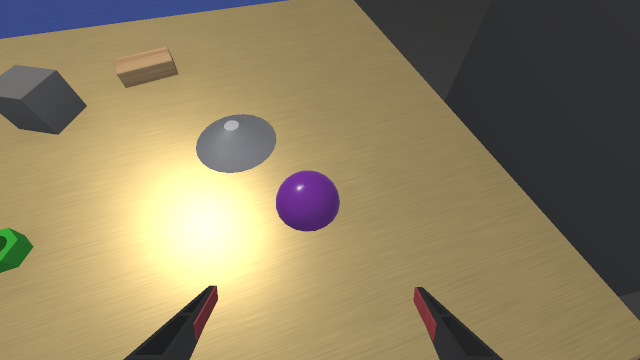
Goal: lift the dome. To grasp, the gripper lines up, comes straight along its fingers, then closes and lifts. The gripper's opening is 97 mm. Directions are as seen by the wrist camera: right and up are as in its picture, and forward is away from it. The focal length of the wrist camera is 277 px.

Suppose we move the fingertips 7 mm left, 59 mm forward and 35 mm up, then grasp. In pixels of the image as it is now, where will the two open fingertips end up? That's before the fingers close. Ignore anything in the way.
[239, 208] and [376, 209]

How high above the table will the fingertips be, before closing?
24 mm

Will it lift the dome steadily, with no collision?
No.
